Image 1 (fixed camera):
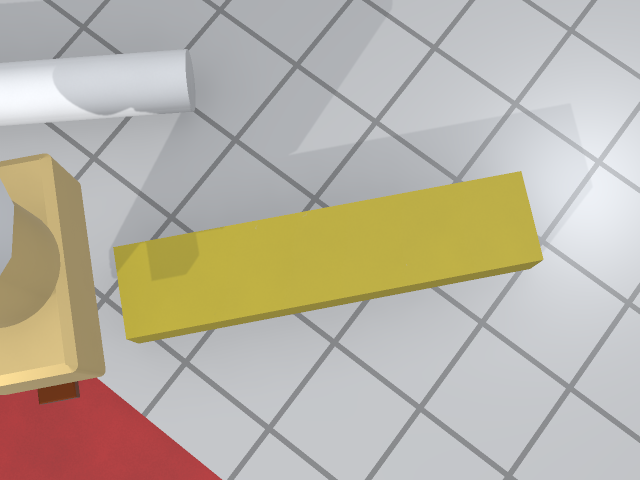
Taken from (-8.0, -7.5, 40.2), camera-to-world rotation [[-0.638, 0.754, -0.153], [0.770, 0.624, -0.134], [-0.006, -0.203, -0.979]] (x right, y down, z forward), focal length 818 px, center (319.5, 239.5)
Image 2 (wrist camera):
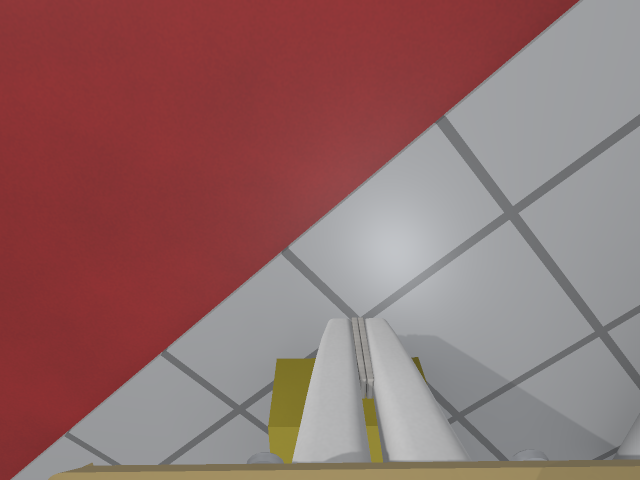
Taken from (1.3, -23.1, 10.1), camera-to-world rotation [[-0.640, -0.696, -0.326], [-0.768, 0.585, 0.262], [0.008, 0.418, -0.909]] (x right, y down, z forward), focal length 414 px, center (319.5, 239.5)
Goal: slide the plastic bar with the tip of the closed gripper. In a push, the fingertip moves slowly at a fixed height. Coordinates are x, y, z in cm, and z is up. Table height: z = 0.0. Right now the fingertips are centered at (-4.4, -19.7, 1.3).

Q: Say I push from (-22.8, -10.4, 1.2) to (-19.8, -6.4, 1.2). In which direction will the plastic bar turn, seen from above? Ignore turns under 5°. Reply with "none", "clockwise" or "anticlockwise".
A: clockwise
